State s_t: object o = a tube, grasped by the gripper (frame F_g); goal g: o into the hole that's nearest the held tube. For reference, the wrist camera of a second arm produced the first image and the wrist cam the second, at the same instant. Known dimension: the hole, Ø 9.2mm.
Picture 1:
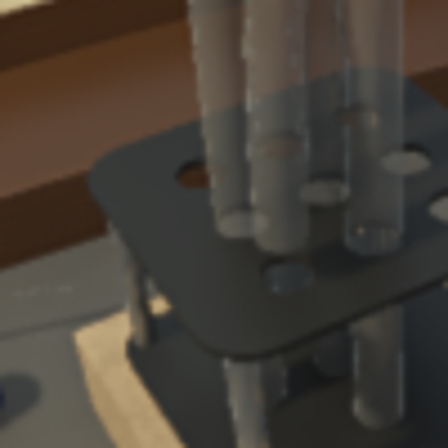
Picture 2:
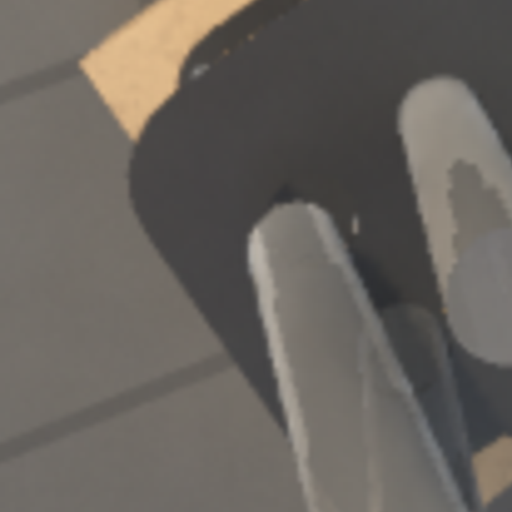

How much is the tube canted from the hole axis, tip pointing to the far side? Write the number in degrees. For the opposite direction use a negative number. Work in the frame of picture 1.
-7

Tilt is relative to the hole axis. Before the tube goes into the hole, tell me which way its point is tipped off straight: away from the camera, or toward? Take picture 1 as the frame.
Toward

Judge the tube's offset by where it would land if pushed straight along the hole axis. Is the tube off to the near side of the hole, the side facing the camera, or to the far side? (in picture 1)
near

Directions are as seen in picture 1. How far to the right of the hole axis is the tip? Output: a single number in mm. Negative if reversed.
-0.4

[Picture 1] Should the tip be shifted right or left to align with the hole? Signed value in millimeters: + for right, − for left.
0.4

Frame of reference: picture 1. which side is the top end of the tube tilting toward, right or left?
right
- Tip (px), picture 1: [282, 239]
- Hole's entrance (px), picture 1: [287, 273]
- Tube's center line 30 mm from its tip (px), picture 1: [275, 54]
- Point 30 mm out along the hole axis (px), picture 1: [273, 111]
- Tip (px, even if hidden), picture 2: [293, 245]
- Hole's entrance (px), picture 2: [312, 220]
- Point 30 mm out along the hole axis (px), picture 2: [308, 331]
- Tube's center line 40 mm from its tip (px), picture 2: [361, 441]
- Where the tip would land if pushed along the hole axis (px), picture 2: [295, 220]
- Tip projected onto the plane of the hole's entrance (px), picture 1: [285, 280]
